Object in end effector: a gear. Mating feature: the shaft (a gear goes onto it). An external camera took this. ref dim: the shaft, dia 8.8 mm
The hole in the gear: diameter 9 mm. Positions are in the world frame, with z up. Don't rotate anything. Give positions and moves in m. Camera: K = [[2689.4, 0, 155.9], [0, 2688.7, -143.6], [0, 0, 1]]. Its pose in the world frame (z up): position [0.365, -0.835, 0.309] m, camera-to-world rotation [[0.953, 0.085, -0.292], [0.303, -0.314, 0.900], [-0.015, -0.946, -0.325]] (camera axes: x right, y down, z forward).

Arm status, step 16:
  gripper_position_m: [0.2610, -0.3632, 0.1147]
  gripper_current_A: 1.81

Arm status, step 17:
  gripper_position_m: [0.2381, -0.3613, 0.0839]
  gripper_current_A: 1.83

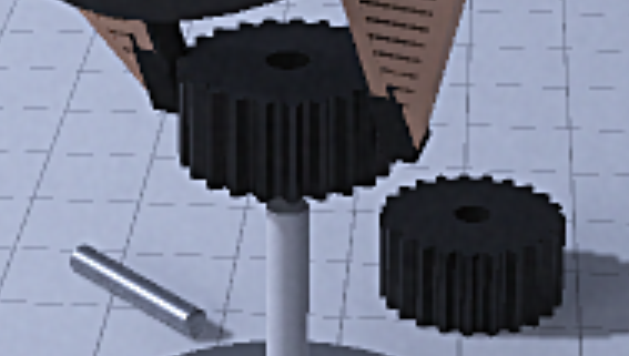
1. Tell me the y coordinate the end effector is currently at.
-0.3613 m

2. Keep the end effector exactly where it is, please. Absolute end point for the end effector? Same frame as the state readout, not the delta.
[0.2381, -0.3613, 0.0839]

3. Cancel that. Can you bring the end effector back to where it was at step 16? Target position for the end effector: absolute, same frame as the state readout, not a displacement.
[0.2610, -0.3632, 0.1147]
